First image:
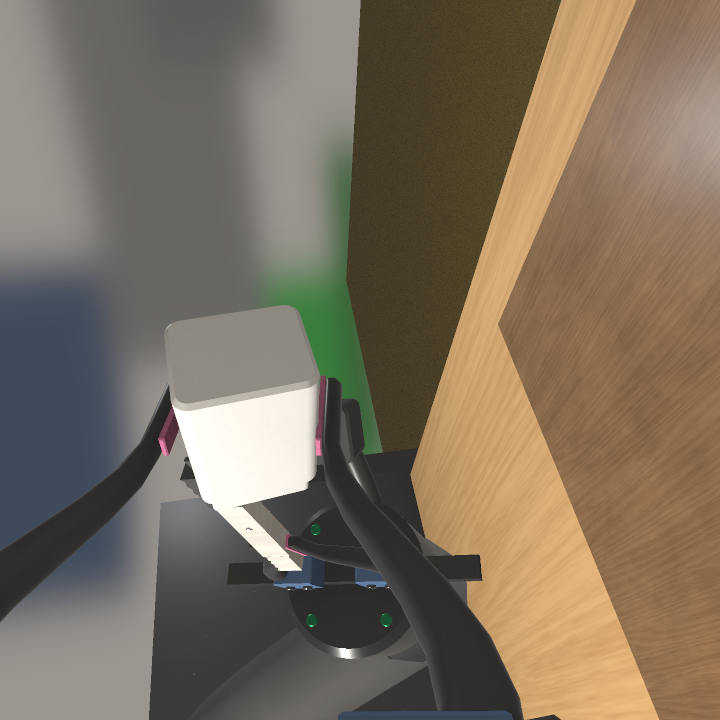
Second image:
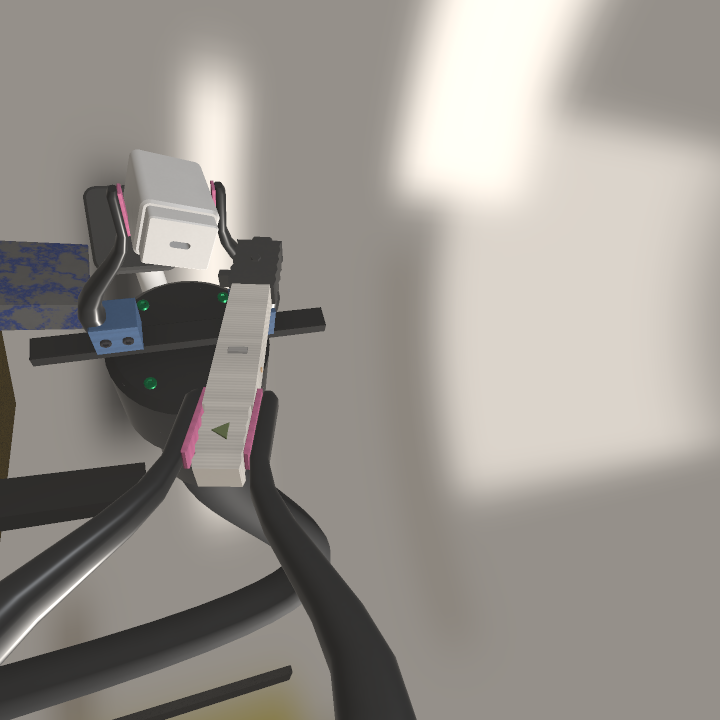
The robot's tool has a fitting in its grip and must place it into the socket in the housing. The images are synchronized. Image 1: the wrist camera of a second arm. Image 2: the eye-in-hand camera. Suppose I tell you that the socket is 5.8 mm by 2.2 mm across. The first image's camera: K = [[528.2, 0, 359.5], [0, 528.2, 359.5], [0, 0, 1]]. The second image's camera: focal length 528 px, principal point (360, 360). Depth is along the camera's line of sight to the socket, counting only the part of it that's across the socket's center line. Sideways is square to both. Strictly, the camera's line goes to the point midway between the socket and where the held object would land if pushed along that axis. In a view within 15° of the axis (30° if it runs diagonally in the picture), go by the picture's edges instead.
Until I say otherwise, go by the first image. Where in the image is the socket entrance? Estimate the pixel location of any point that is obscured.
(256, 467)
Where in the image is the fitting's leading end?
(192, 458)
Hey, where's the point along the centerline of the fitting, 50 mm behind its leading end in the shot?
(270, 539)
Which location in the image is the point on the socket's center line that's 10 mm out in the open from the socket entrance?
(259, 489)
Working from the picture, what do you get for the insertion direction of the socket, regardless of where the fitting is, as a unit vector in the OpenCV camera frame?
[0.08, -0.65, -0.75]
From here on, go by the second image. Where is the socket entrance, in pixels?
(180, 245)
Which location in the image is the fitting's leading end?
(262, 239)
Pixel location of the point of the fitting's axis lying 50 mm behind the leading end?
(234, 389)
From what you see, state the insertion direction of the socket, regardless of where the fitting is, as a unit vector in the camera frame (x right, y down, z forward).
[-0.36, -0.71, 0.61]
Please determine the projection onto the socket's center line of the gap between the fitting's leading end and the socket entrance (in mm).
20.5 mm
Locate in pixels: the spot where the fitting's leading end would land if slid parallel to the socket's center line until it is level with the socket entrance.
(244, 198)
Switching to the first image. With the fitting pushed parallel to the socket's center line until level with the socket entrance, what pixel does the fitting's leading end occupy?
(178, 411)
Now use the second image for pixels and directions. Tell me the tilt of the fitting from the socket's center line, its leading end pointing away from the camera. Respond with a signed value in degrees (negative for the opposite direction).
3
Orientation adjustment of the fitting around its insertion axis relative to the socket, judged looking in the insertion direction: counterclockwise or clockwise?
clockwise
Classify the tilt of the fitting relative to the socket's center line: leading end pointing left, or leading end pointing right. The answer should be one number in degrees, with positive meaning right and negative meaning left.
20
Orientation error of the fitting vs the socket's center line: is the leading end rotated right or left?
Right
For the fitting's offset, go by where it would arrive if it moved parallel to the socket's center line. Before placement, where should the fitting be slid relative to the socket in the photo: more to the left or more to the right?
It should be slid more to the left.
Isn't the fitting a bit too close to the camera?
Yes
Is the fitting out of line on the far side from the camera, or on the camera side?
On the camera side, 8.9 mm.
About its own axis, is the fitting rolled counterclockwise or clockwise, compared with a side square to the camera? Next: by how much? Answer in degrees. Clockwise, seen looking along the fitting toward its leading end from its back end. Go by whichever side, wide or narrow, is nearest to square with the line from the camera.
Counterclockwise, 13 degrees
